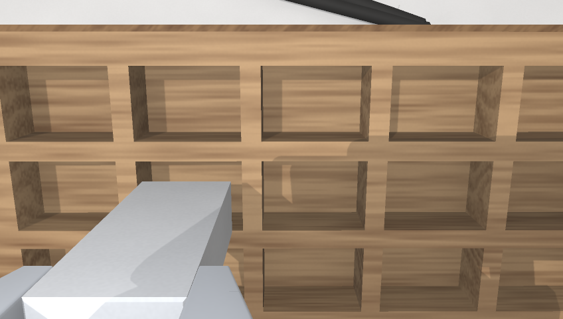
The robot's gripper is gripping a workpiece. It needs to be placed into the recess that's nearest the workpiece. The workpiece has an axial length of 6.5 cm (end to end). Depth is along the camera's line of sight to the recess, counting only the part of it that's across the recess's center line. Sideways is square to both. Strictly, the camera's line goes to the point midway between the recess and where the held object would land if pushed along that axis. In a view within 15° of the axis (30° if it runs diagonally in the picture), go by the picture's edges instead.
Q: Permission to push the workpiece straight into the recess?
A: Yes. It's lined up and straight, so push it straight in.
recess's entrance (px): (190, 196)
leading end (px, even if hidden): (188, 206)
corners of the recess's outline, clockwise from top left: (135, 161), (241, 161), (243, 230), (140, 230)
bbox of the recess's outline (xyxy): [135, 161, 243, 230]
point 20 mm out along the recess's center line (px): (176, 219)
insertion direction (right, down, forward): [0.00, -0.23, 0.97]
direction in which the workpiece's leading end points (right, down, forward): [0.00, -0.23, 0.97]
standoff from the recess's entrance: 9.7 mm
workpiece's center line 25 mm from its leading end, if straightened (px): (168, 241)
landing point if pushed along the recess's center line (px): (194, 196)
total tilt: 0°
